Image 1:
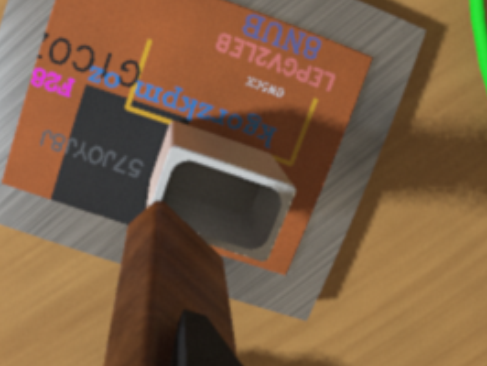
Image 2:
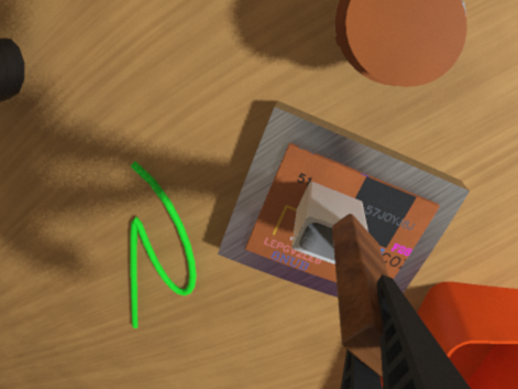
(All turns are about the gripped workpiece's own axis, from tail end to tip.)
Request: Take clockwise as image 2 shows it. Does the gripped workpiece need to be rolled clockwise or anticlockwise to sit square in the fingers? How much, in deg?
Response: Anticlockwise, 27 degrees

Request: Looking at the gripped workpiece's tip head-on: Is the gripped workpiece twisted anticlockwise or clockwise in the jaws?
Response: Anticlockwise

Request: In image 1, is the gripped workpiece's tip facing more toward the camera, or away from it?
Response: Away

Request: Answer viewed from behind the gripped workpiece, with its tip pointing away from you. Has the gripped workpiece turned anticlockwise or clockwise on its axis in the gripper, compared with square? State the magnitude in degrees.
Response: Clockwise, 27 degrees

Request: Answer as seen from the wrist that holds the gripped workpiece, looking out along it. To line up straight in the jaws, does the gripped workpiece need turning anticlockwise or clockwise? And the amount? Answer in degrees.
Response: Anticlockwise, 27 degrees
